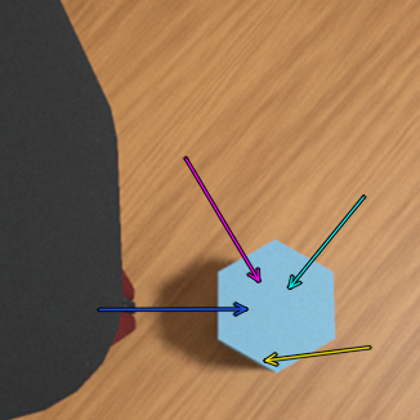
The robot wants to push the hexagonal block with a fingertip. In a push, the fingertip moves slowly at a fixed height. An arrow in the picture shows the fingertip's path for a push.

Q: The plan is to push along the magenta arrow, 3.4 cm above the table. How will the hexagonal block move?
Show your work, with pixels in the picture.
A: The push goes from [185, 158] to [258, 280].
In the picture, it goes mostly down.
The center of mass is at [271, 310]. Projected to the push's height, it's at [274, 307].
The push's line passes through the center of mass.
Pushing down, through the center of mass, slides it with almost no turn.
Answer: It slides along with almost no turn.
